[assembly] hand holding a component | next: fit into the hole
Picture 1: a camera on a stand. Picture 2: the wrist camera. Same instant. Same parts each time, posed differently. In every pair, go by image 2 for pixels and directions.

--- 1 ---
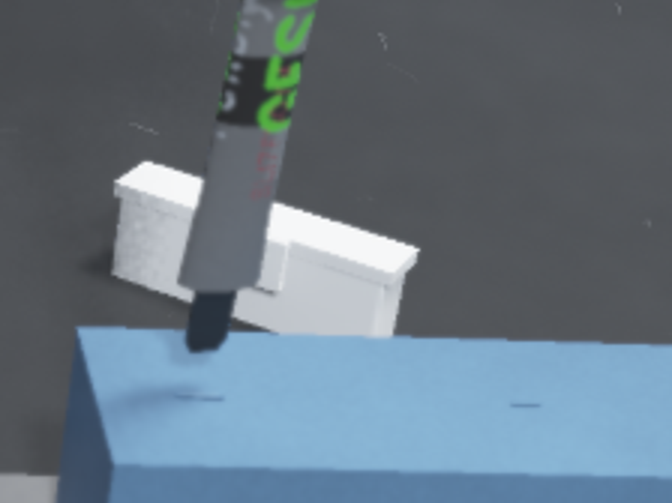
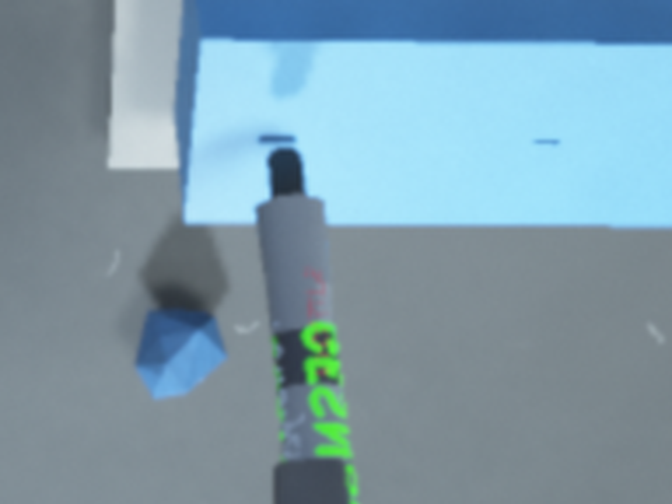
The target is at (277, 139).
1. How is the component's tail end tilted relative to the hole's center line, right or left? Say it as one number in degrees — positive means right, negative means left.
-4

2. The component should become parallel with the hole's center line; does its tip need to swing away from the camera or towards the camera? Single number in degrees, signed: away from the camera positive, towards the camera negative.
11

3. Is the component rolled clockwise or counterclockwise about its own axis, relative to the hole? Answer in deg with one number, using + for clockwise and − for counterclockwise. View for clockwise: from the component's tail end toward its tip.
-8

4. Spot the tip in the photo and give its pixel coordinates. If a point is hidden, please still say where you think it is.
(283, 148)

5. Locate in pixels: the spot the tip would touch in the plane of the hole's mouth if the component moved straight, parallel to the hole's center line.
(279, 128)

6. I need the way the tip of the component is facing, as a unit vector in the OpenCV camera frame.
[-0.01, -0.86, 0.51]

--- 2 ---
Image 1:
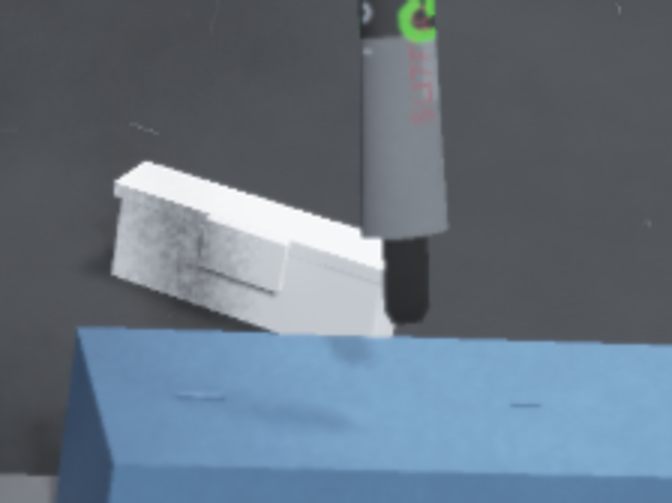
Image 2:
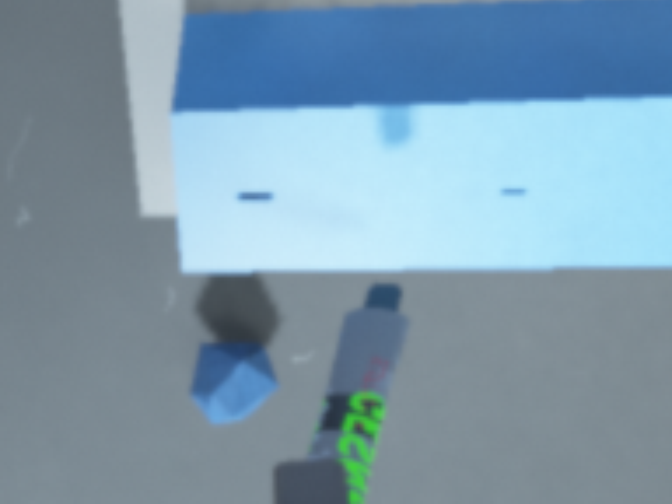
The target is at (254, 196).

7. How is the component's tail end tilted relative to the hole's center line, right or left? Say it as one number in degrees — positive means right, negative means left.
-10

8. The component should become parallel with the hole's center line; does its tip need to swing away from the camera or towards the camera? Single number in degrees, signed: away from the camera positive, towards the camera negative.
-11

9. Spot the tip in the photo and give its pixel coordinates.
(387, 284)

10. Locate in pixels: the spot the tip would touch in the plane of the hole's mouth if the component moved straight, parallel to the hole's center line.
(384, 226)

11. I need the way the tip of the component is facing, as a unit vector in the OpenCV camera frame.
[0.30, -0.60, 0.74]

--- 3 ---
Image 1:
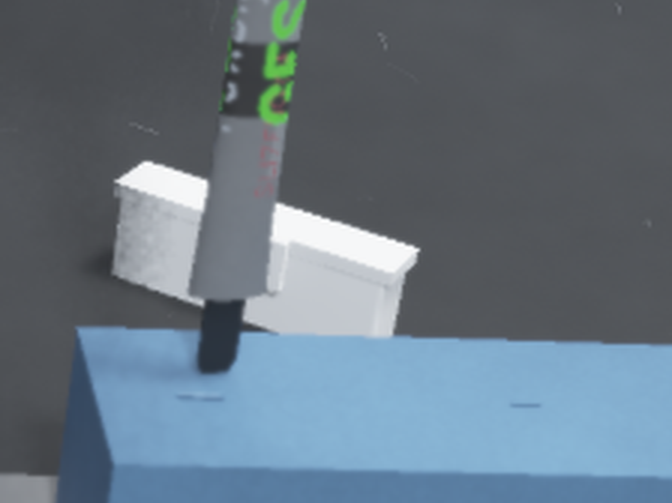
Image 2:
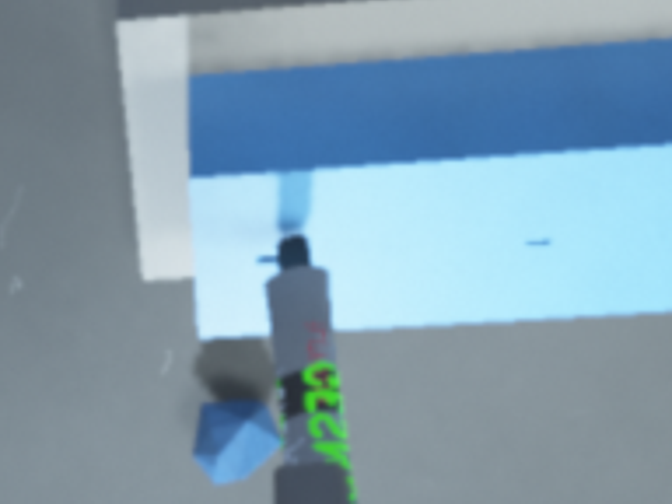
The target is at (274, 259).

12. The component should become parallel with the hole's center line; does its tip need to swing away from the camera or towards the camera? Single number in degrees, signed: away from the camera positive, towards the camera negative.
-3

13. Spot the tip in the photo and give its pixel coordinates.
(291, 236)

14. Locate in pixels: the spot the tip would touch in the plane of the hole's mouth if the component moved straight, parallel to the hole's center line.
(291, 234)

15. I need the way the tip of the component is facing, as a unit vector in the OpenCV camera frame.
[0.04, -0.70, 0.71]
